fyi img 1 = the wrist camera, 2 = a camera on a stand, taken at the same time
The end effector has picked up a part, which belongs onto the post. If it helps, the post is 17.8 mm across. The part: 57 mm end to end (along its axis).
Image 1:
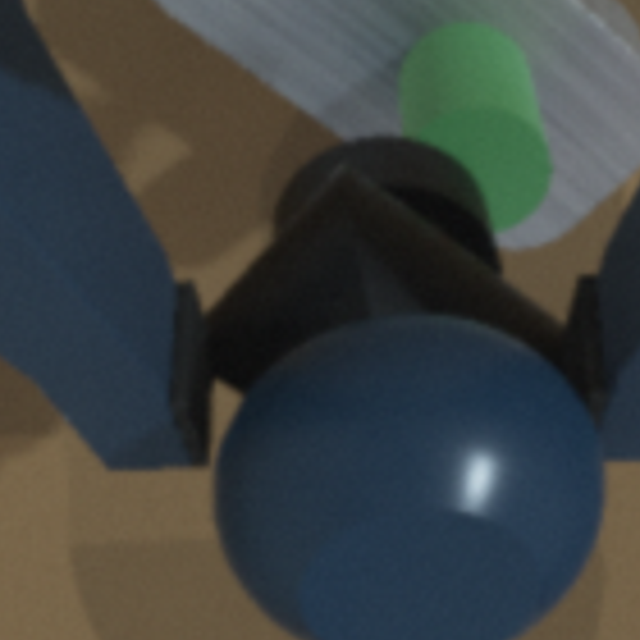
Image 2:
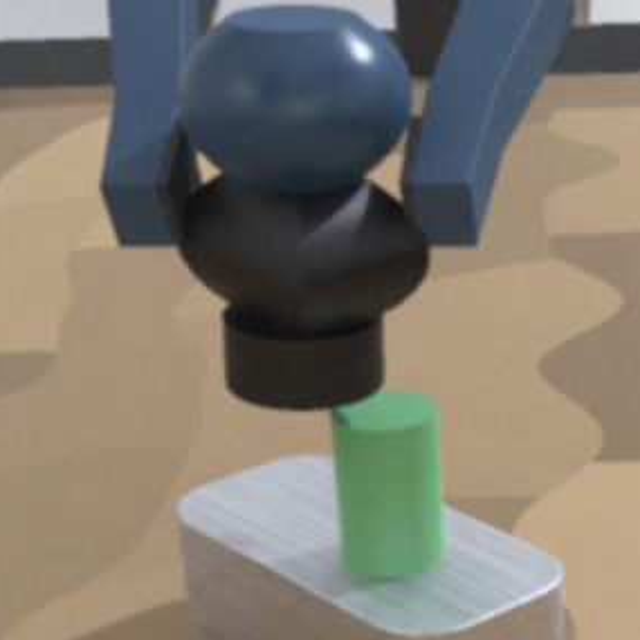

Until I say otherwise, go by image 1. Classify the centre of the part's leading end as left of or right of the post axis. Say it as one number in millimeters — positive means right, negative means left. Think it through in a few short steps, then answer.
Leading end at [380, 231], post at [478, 173]
Gap along the axis ≈ 6.4 mm
Pushed straight on, it lands at [380, 203]
Its miss has a component of 99.4 px left
Scale that way ≈ 8.34 px/mm
Offset = 99.4 / 8.34 = 11.9 mm
Answer: -11.9

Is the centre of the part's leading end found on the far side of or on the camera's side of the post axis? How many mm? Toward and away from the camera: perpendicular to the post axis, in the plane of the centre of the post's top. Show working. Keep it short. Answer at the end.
Image 1: leading end at [380, 231], post at [478, 173]
Image 2: leading end at [305, 381], post at [383, 409]
Let g be the gap along the axis, d the offset away from image 1's camera, and s the offset to the right in image 1
s ≈ -11.9 mm
In image 1 it looks 5.2 mm out along the axis: 0.49 g + 0.87 d + 0.07 s = 5.2
In image 2 it looks 5.2 mm out along the axis: 0.93 g - 0.37 d - 0.05 s = 5.2
Solving: g = 6.3 mm, d = 3.4 mm
Answer: 3.4 mm to the far side

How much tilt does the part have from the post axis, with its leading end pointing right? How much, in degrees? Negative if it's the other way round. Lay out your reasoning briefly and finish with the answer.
Leading end at [380, 231]
50 mm back along its center line: [413, 536]
If it were straight, that would be at [384, 539]
The difference has a component of 29.9 px right
At about 11.64 px/mm, that's 29.9 / 11.64 = 2.6 mm
Its tail end leans asin(2.6 / 50) = 3° that way, so its leading end points left
Answer: -3
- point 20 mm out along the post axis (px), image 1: [490, 263]
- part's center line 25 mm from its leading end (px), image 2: [300, 230]
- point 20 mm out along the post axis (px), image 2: [375, 292]
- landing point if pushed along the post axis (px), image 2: [308, 418]
